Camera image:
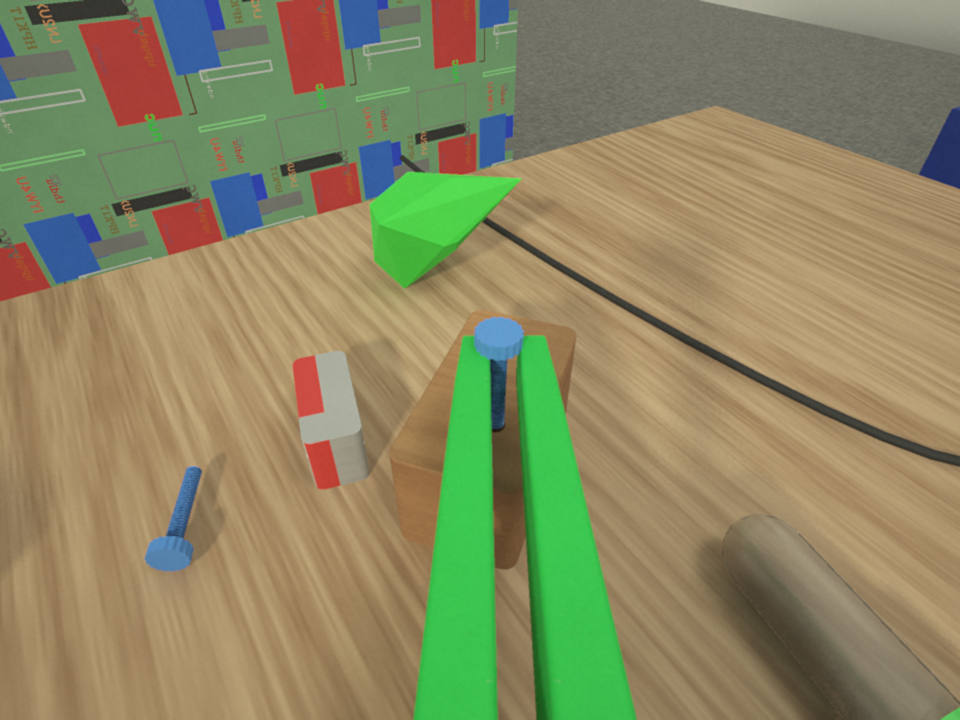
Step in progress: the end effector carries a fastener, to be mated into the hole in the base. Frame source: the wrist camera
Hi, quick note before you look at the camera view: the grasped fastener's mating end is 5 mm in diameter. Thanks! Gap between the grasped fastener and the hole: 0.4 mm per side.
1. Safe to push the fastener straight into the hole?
Yes. It's lined up and straight, so push it straight in.
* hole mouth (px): (494, 424)
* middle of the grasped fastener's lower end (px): (495, 422)
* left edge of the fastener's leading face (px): (486, 422)
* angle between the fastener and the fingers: 90°
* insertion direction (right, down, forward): [0.00, 0.76, 0.66]
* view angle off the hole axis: 43°
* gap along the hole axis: 1.1 mm
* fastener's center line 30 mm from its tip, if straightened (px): (497, 339)
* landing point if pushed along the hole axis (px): (495, 425)
